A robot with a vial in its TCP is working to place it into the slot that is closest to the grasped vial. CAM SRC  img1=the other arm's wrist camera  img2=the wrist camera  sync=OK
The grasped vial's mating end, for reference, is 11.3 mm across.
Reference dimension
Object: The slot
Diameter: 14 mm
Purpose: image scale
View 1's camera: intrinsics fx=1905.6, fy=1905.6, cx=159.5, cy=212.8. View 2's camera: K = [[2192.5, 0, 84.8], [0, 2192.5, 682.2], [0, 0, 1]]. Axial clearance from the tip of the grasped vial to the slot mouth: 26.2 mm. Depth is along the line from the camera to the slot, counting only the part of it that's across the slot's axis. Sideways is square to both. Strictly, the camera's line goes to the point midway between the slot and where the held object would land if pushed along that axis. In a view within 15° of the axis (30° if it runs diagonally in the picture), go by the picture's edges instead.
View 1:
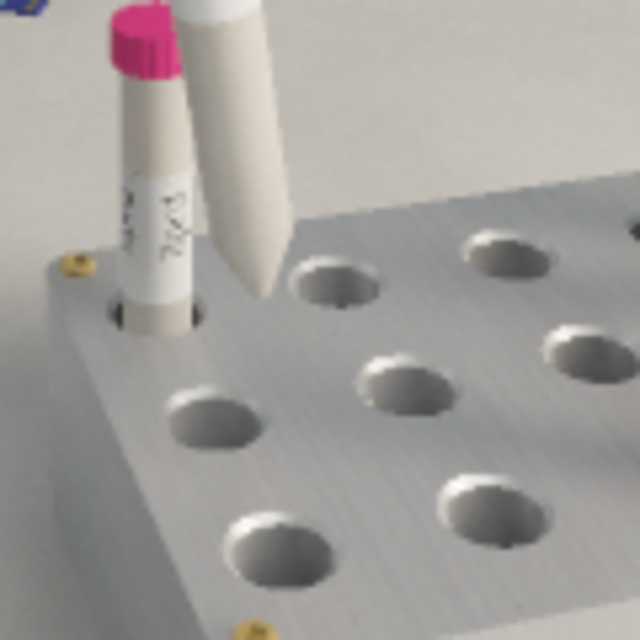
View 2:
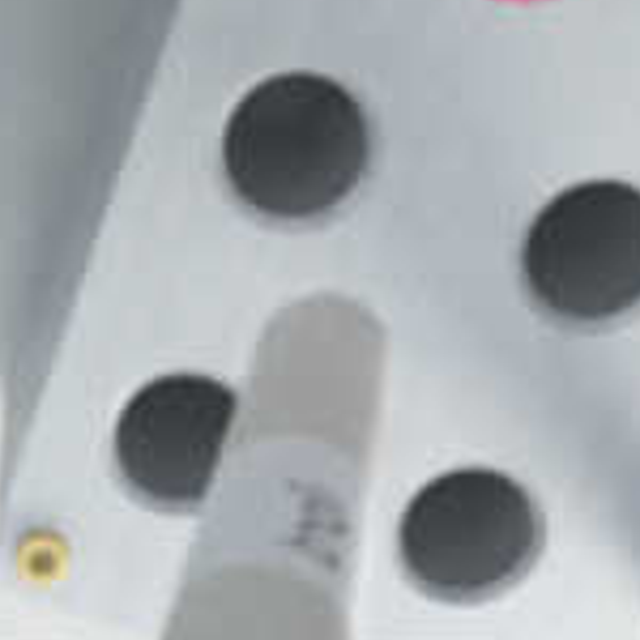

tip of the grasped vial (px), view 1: (260, 291)
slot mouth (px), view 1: (213, 418)
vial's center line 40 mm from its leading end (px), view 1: (221, 38)
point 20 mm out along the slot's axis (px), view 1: (216, 304)
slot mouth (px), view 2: (296, 148)
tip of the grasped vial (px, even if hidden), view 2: (332, 325)
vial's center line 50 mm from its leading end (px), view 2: (283, 540)
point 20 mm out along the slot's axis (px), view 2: (316, 205)
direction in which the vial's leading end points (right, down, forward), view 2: [0.16, -0.42, 0.89]
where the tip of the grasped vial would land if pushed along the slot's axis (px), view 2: (304, 239)
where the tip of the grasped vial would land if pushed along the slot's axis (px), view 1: (255, 444)
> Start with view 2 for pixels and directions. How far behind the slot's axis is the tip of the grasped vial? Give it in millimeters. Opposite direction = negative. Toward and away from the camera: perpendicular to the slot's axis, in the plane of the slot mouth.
+8.5
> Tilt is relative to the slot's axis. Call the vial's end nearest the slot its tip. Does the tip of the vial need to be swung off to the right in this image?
No.
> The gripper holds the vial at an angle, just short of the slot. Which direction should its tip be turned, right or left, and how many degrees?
Left, 8 degrees
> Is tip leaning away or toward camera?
away
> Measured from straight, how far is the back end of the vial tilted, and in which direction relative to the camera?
5°, toward the camera
